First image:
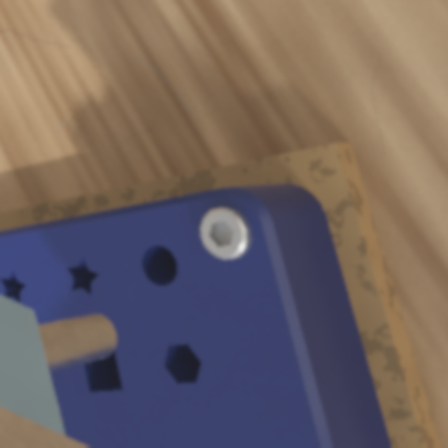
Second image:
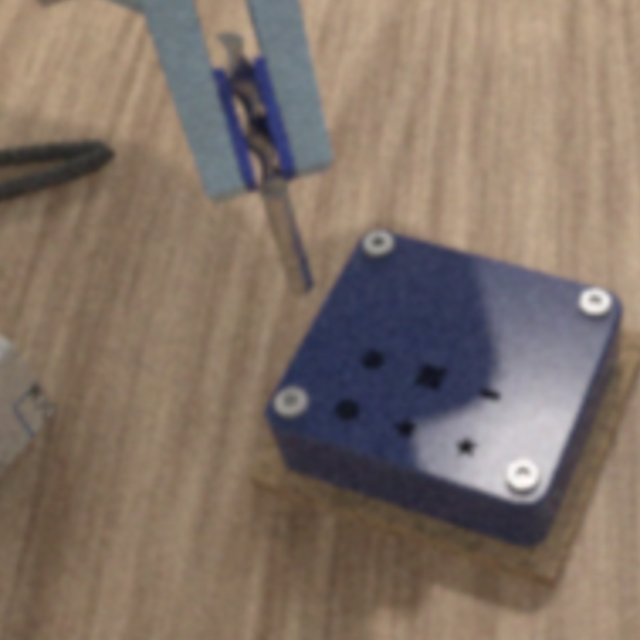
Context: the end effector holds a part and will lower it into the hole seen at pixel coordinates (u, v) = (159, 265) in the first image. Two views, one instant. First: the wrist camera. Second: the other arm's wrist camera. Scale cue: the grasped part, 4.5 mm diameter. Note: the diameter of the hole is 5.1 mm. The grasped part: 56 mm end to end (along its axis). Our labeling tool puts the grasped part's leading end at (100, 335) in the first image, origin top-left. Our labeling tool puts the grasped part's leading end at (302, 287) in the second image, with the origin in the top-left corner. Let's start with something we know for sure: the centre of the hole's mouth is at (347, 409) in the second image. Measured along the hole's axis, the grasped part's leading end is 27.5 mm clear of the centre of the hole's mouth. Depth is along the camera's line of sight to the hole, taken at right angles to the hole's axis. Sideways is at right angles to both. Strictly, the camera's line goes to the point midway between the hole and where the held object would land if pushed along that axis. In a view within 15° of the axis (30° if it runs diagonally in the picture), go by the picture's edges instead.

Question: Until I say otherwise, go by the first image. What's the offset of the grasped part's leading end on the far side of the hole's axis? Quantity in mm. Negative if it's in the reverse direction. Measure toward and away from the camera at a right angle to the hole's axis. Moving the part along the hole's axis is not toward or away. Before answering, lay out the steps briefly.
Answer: The first image: leading end at (100, 335), hole at (159, 265)
The second image: leading end at (302, 287), hole at (347, 409)
Let g be the gap along the axis, d the offset away from the first image's camera, and s the offset downward in the first image
s ≈ 6.3 mm
In the first image it looks 7.7 mm out along the axis: 0.5 g + 0.87 d - 0.04 s = 7.7
In the second image it looks 22.6 mm out along the axis: 0.55 g - 0.48 d + 0.68 s = 22.6
Solving: g = 27.5 mm, d = -6.7 mm
Final answer: -6.7
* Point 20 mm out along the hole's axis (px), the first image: (73, 279)
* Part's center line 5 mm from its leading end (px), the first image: (74, 341)
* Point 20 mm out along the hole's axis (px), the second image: (330, 349)
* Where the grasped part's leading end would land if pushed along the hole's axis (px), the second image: (327, 374)
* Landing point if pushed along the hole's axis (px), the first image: (221, 307)

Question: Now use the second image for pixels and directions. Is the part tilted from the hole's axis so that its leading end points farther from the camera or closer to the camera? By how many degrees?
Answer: Closer, 1 deg
